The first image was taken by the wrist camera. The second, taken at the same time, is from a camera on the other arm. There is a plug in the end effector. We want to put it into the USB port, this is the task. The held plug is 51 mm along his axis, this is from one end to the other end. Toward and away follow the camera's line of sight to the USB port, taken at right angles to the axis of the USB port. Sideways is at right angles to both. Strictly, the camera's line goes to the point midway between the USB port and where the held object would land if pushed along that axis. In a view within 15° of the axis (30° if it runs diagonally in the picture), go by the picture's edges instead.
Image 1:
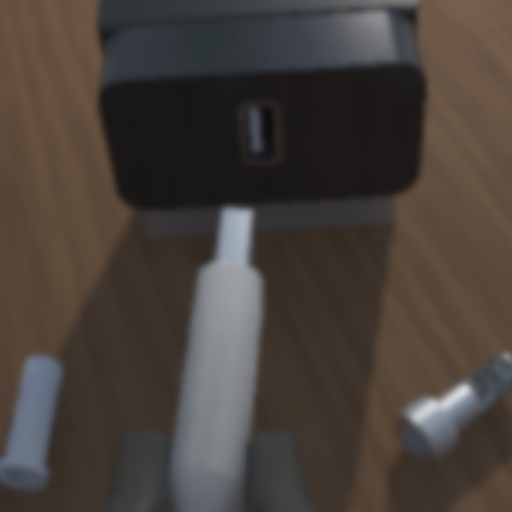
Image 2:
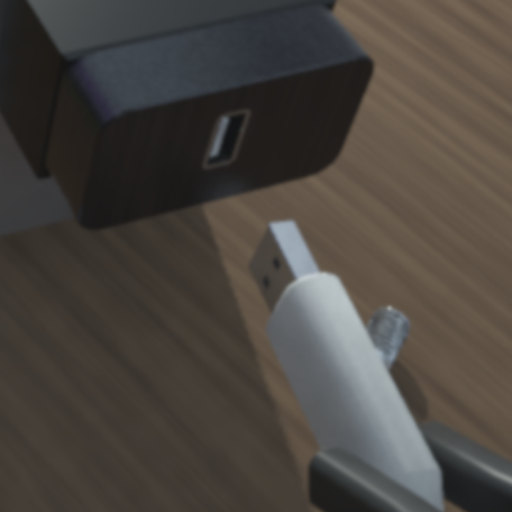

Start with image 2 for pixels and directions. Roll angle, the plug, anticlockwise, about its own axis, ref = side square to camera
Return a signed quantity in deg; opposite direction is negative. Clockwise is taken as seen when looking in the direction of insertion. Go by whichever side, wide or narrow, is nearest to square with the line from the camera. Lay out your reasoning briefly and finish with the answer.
Across its tip, its midline runs from [257, 244] to [282, 241]
Square to the camera, that would run from [257, 248] to [282, 237]
So it's rolled about 32° clockwise
So: -32

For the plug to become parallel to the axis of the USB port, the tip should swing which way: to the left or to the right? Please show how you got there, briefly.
Tip at [269, 242]
30 mm back along its center line: [350, 403]
If it were straight, that would be at [373, 393]
The difference has a component of 24.8 px to the left
At about 6.65 px/mm, that's 24.8 / 6.65 = 3.7 mm
Its back end leans asin(3.7 / 30) = 7° that way, so its tip points to the right
So: Left

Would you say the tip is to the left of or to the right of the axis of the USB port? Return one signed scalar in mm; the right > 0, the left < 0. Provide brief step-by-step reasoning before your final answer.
Tip at [269, 242], USB port at [226, 139]
Gap along the axis ≈ 22.5 mm
Pushed straight in, it lands at [203, 146]
Its miss has a component of 22.5 px to the left
Scale that way ≈ 5.67 px/mm
Offset = 22.5 / 5.67 = 4.0 mm
So: -4.0
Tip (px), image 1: [238, 233]
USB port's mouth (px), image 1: [260, 133]
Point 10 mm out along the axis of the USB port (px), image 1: [263, 174]
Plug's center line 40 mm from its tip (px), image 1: [210, 462]
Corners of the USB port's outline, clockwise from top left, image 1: [243, 106], [274, 104], [277, 159], [247, 161]
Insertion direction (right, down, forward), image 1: [0.00, -0.72, 0.70]
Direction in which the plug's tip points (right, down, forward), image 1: [0.11, -0.75, 0.65]
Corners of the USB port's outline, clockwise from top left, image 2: [220, 118], [247, 111], [231, 160], [205, 166]
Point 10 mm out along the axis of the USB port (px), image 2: [254, 180]
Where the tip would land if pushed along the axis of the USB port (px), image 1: [235, 137]
